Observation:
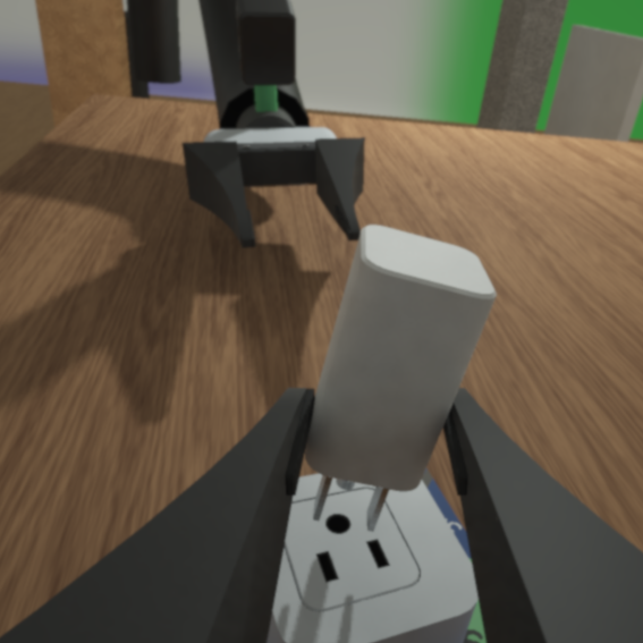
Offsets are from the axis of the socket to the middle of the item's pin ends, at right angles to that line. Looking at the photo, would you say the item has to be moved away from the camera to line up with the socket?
No
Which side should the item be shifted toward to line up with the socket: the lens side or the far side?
the lens side
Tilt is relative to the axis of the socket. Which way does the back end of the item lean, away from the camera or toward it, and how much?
Away from the camera, 5.1 degrees.
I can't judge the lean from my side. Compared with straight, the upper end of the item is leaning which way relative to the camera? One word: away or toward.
away
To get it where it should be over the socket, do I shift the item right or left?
right
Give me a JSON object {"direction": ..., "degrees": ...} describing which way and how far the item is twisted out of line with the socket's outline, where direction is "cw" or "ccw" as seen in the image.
{"direction": "cw", "degrees": 21.4}
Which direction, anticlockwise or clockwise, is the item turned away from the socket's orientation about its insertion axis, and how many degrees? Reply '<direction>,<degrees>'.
clockwise,21.4
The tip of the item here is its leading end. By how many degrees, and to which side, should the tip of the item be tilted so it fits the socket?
8.5° to the right
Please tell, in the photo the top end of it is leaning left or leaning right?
right
